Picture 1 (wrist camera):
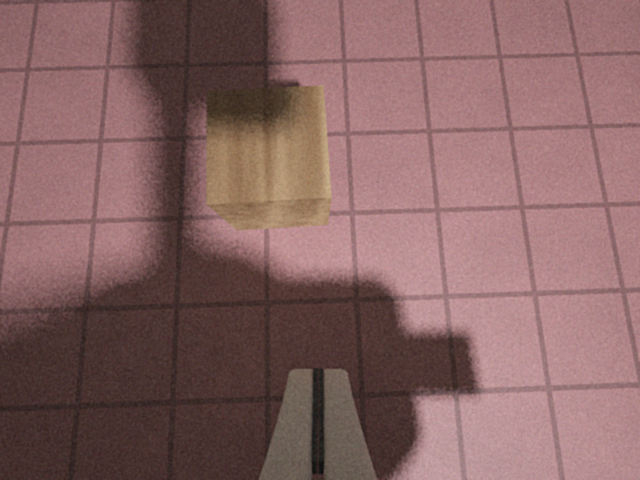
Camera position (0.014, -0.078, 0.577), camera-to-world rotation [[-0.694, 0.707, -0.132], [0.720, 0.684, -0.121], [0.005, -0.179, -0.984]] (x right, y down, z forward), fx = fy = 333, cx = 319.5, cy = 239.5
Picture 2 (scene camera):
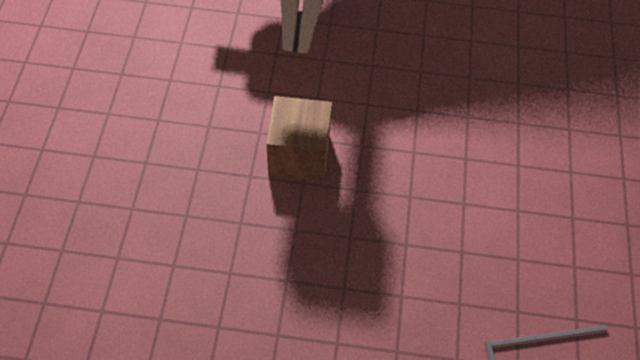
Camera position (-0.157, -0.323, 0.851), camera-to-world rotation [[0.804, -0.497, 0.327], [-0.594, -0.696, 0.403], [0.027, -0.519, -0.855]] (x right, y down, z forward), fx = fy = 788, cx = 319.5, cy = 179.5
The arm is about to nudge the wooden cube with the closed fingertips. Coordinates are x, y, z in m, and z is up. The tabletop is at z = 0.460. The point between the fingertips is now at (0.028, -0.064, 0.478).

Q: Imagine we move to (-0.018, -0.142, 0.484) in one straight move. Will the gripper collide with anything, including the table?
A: Yes.

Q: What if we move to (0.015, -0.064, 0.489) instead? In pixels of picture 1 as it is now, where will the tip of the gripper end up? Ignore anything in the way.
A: (353, 344)

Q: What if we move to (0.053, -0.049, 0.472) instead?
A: (294, 474)

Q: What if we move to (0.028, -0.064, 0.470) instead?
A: (318, 367)
